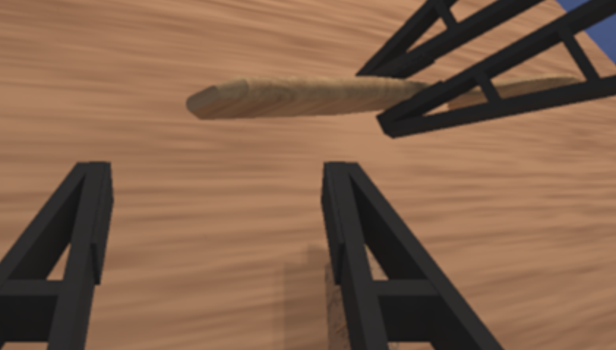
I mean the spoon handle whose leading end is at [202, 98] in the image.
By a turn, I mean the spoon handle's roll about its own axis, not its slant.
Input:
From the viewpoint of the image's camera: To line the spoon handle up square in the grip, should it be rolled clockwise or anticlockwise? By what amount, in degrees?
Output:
15° anticlockwise
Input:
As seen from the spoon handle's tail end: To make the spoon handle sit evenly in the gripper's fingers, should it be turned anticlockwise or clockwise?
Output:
clockwise
